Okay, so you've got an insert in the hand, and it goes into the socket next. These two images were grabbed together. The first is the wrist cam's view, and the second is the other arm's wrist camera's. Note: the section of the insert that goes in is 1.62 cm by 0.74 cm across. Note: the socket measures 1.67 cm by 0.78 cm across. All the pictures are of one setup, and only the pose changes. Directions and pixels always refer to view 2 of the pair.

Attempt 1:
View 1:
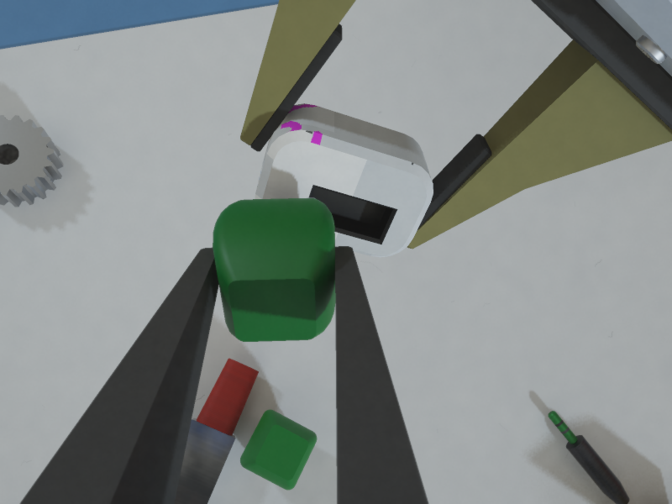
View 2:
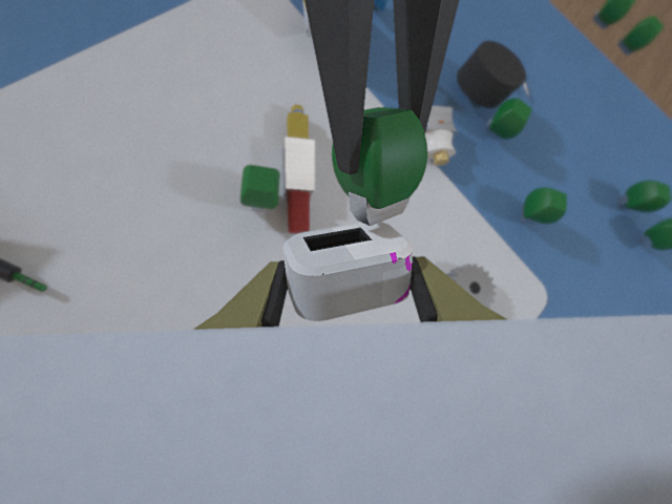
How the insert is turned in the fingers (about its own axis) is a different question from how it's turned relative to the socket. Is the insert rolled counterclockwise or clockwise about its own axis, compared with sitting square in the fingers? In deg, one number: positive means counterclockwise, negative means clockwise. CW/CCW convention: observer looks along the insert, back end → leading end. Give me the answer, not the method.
0

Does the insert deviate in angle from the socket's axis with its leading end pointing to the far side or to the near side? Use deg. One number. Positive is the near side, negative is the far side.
0

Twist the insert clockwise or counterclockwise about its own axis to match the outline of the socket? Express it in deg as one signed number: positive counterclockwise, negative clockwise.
-19

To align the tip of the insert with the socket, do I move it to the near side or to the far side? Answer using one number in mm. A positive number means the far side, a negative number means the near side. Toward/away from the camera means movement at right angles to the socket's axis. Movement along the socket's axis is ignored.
-5.6
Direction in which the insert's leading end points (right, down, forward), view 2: [0.07, 0.87, 0.48]

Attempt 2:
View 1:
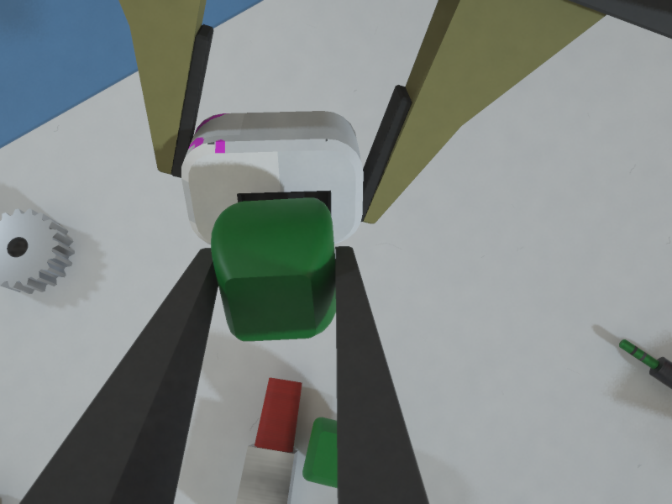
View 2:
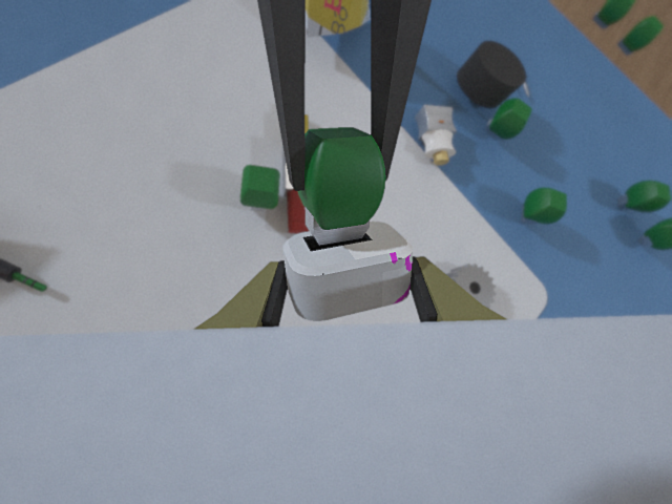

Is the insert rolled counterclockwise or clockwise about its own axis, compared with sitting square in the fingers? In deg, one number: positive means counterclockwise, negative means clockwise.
3

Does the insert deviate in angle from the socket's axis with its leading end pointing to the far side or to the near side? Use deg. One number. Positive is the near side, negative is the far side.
1

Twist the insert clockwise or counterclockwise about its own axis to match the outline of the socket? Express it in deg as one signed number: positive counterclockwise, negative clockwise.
-3

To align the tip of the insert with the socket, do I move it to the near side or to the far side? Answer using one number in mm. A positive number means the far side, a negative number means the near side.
0.0
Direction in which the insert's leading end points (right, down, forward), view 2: [-0.02, 0.88, 0.48]
